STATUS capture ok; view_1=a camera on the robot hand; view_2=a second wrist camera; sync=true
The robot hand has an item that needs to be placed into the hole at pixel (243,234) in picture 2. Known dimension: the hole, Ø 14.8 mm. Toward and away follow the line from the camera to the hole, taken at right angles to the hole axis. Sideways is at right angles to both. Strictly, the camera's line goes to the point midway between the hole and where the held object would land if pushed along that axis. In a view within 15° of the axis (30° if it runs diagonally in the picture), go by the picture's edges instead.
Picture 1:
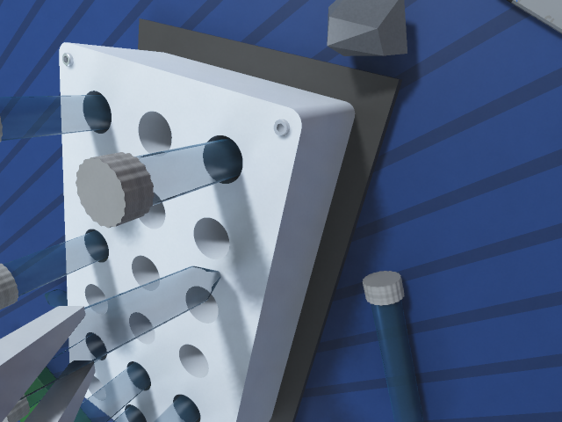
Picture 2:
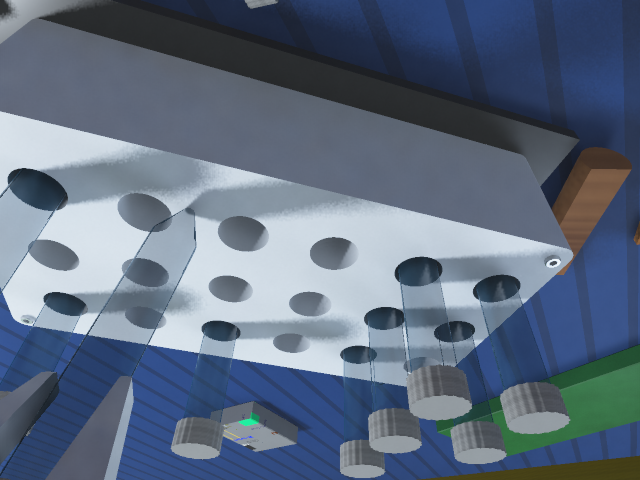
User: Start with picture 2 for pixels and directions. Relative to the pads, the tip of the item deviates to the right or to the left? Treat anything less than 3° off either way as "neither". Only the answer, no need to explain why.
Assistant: Right
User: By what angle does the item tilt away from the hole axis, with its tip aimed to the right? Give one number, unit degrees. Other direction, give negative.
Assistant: 8
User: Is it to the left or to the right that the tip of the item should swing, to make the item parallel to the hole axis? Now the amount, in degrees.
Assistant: Left, 8°
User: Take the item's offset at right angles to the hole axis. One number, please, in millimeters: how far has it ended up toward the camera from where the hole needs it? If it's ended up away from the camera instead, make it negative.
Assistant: +3.7 mm
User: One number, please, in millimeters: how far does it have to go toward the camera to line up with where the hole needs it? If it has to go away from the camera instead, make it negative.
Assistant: -3.7 mm
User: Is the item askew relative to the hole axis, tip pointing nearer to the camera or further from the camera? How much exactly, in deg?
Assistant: Nearer, 3°
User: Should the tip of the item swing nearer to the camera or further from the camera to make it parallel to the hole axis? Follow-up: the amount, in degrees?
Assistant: Further, 3°
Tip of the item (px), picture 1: (217, 275)
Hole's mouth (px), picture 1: (201, 304)
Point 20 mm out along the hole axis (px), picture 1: (161, 335)
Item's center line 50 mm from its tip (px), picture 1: (79, 338)
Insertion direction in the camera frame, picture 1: [0.46, -0.28, 0.84]
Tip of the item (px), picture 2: (189, 211)
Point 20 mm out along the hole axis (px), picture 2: (231, 290)
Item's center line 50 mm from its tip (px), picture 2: (93, 383)
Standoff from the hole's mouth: 0.4 mm
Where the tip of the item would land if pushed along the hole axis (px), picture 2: (189, 210)
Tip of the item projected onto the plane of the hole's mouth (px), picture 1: (218, 274)
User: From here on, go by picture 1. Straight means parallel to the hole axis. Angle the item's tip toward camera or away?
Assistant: toward
